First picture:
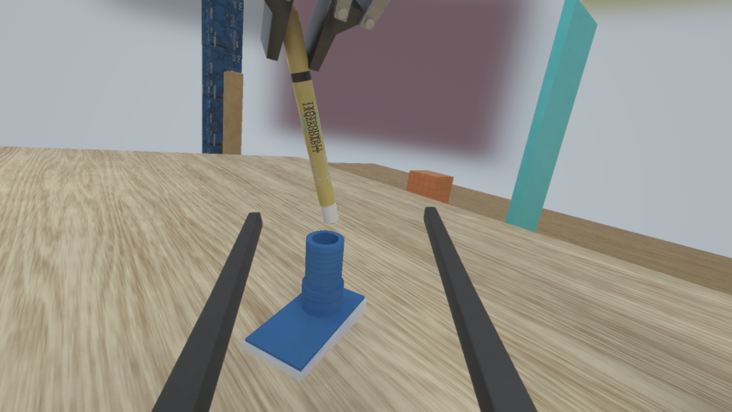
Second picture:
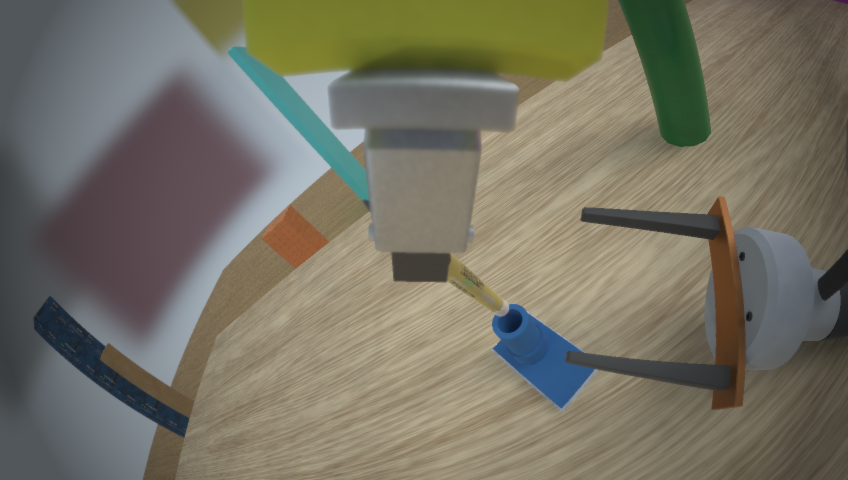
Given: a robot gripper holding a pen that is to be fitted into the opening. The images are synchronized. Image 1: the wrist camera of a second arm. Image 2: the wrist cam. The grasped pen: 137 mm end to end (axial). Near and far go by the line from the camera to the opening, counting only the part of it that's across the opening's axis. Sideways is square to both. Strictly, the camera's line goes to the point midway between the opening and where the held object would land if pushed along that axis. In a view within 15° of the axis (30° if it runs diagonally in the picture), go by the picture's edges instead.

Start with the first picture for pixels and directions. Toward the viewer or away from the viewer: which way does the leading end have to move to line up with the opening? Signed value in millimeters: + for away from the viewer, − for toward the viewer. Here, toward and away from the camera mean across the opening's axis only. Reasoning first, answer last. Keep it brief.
The first picture: leading end at [331, 221], opening at [325, 238]
The second picture: leading end at [501, 308], opening at [509, 320]
Let g be the gap along the axis, d the offset away from the first picture's camera, and s the offset to the right in the first picture
s ≈ 3.2 mm
In the first picture it looks 11.8 mm out along the axis: 0.9 g + 0.44 d = 11.8
In the second picture it looks 0.7 mm across the axis (right is positive): -0.7 d + 0.72 s = 0.7
Solving: g = 12.0 mm, d = 2.3 mm
=> -2.3
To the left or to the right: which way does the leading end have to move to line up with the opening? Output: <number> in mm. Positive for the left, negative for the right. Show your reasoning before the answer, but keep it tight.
Leading end at [331, 221], opening at [325, 238]
Gap along the axis ≈ 12.1 mm
Pushed straight in, it lands at [330, 237]
Its miss has a component of 4.8 px to the right
Scale that way ≈ 1.47 px/mm
Offset = 4.8 / 1.47 = 3.3 mm
=> 3.3
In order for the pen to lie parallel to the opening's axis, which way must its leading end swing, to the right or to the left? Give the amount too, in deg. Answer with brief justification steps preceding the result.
Leading end at [331, 221]
50 mm back along its center line: [316, 149]
If it were straight, that would be at [335, 146]
The difference has a component of 18.8 px to the left
At about 1.66 px/mm, that's 18.8 / 1.66 = 11.3 mm
Its back end leans asin(11.3 / 50) = 13° that way, so its leading end points to the right
=> left, 13 degrees
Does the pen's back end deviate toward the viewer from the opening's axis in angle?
yes
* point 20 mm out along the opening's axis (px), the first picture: [326, 211]
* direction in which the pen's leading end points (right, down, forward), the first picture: [0.14, 0.88, 0.46]
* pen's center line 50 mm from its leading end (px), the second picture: [473, 286]
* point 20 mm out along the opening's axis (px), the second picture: [499, 307]
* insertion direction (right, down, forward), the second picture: [0.53, 0.61, 0.59]
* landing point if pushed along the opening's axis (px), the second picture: [507, 316]
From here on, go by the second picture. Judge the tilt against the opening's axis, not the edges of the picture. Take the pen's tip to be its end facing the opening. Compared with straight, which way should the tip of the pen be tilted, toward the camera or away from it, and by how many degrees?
Toward the camera, 13°
